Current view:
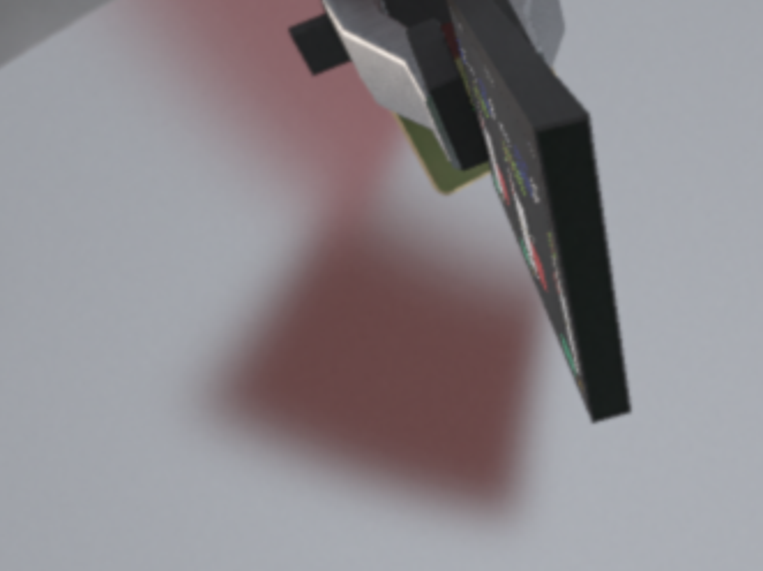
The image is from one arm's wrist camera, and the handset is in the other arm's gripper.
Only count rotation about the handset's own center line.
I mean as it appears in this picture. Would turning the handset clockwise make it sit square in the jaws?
No
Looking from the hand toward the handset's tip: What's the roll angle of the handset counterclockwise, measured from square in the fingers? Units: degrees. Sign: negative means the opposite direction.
7
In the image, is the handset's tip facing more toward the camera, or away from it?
Toward
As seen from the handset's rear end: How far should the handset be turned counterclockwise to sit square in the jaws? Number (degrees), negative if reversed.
-7
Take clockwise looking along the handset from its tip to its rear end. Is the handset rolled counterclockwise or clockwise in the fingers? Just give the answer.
Clockwise
